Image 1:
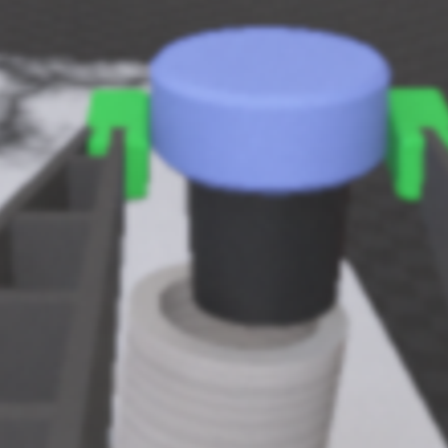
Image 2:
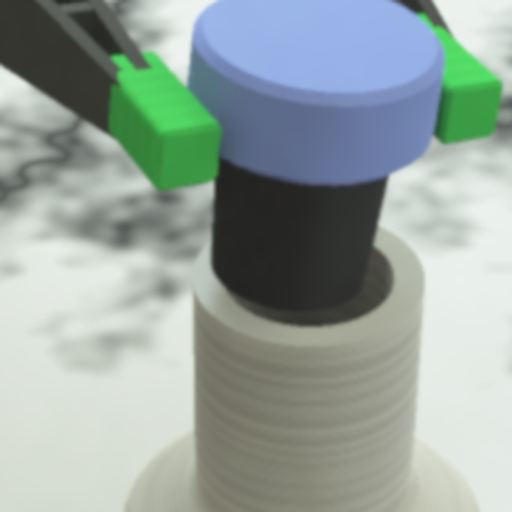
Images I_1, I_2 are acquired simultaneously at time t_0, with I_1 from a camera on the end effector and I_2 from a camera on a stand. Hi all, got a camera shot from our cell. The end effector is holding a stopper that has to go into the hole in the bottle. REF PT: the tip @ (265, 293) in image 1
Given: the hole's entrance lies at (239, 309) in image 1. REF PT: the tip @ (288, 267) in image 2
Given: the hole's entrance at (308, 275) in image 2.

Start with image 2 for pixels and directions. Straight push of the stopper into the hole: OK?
Not yet. Tilt the stopper's top 5.6° left and 2.4° closer to the camera, pivoting on its tip. Move the stopper 2 mm right and 2 mm farther from the camera. Then guide it straight in.

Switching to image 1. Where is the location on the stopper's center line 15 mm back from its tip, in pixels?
(267, 176)

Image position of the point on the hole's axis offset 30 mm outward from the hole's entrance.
(272, 70)

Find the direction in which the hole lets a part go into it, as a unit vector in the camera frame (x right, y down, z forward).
[-0.11, 0.96, 0.27]

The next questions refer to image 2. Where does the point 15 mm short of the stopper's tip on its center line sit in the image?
(304, 150)

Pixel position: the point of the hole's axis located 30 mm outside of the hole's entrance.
(314, 41)

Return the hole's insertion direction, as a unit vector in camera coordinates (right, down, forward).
[0.01, 0.77, 0.64]

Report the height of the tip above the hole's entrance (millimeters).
2

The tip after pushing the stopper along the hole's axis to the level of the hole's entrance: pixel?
(288, 283)

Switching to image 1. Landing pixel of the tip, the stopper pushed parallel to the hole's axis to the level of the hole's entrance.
(262, 310)
